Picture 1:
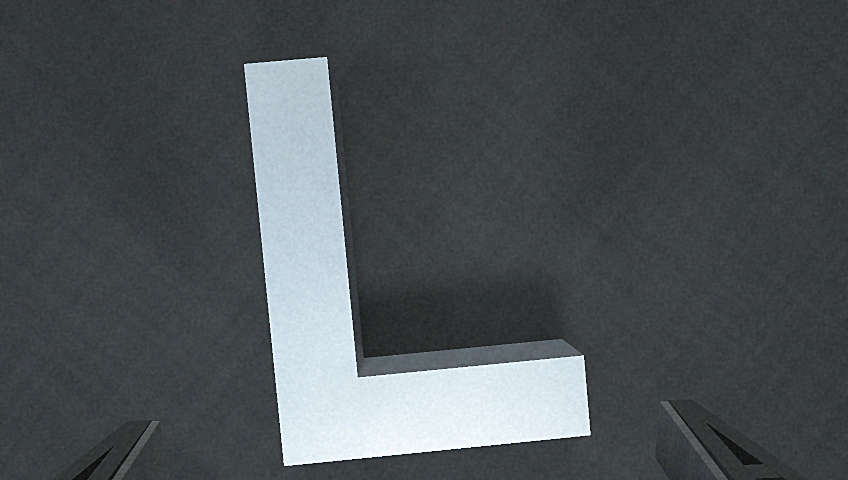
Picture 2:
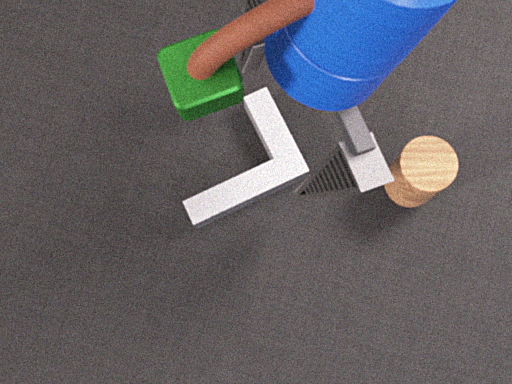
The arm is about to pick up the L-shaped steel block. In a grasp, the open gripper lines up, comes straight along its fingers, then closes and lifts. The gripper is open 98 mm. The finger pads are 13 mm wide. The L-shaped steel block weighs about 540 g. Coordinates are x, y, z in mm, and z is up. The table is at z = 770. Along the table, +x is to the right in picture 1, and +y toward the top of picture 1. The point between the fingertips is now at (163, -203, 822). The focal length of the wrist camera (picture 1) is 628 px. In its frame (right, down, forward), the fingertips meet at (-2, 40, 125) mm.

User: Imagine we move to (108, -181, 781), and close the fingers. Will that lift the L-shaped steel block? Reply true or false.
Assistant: true

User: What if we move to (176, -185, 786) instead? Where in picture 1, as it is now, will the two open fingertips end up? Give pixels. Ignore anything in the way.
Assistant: (270, 328) and (652, 315)

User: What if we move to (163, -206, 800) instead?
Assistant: (201, 427) and (619, 411)

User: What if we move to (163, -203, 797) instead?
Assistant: (205, 411) and (616, 395)

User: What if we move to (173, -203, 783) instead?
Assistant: (263, 393) and (636, 379)

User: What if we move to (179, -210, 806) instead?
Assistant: (266, 455) and (699, 438)

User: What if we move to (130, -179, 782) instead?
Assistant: (92, 304) and (471, 291)
